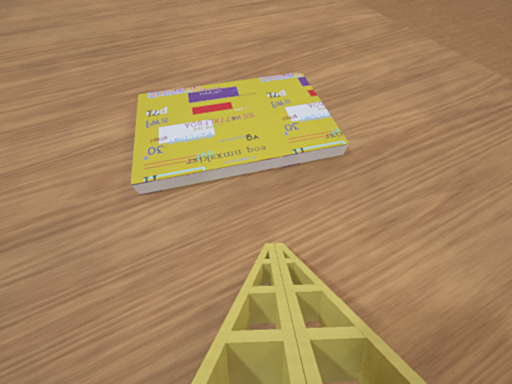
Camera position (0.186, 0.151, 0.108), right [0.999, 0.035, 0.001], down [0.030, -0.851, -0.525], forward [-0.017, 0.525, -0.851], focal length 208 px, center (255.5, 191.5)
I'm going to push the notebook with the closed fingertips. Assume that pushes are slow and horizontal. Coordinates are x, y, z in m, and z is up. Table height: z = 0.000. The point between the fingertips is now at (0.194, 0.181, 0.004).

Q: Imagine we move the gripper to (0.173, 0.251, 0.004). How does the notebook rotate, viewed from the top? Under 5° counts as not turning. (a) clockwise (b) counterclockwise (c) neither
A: c
